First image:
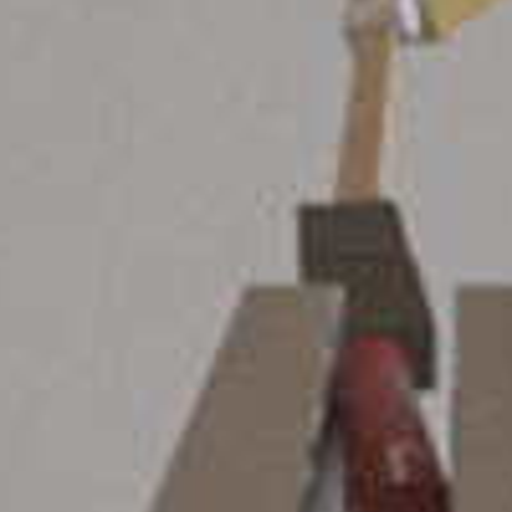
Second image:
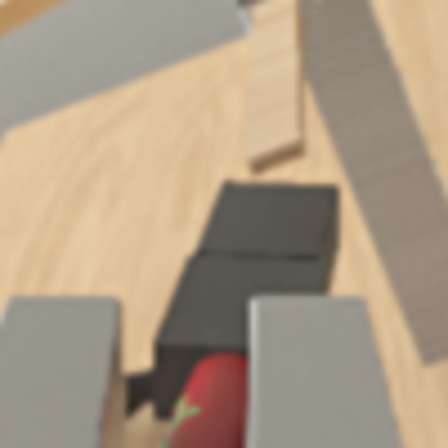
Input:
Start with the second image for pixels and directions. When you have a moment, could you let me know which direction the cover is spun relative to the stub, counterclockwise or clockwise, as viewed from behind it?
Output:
Clockwise
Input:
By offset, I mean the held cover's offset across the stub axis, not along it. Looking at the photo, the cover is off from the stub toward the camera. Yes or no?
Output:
No
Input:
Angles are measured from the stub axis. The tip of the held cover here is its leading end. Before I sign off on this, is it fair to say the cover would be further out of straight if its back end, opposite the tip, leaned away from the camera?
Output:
Yes
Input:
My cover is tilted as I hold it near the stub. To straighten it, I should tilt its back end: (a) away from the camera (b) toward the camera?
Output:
b
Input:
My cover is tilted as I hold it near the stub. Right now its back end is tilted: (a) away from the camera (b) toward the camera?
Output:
a
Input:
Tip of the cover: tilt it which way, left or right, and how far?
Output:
6° to the left
